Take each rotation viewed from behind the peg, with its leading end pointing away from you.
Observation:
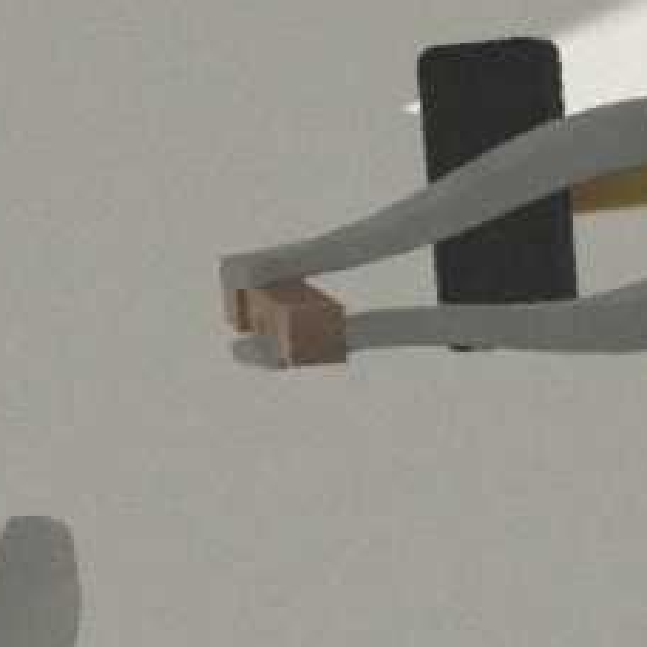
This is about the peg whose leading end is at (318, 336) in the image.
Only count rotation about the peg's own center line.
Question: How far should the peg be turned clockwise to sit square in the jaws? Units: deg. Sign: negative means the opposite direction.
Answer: 5
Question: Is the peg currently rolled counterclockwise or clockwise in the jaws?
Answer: Counterclockwise
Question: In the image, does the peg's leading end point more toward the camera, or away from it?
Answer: Toward
